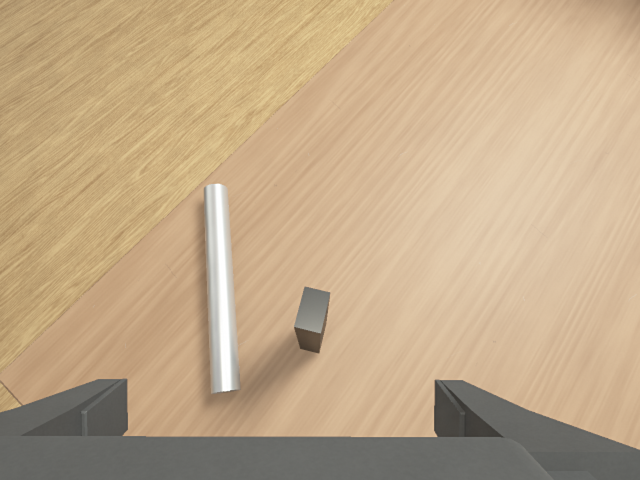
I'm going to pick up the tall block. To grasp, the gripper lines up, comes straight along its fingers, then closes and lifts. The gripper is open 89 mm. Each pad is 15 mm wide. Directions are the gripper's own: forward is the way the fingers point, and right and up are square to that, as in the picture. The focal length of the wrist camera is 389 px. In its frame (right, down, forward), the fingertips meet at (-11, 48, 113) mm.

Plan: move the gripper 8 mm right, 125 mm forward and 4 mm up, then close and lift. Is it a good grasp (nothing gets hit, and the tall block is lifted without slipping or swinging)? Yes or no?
Yes

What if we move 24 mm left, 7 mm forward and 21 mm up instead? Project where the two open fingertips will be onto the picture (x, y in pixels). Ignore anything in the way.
(59, 327) and (350, 328)

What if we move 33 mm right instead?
(243, 404) and (547, 405)

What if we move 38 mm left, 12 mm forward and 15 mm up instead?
(26, 340) and (305, 341)

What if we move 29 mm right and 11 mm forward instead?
(236, 388) and (515, 389)

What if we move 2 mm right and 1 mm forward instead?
(135, 402) and (438, 403)

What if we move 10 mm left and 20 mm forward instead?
(127, 377) and (389, 378)

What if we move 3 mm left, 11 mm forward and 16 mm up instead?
(136, 339) and (416, 340)
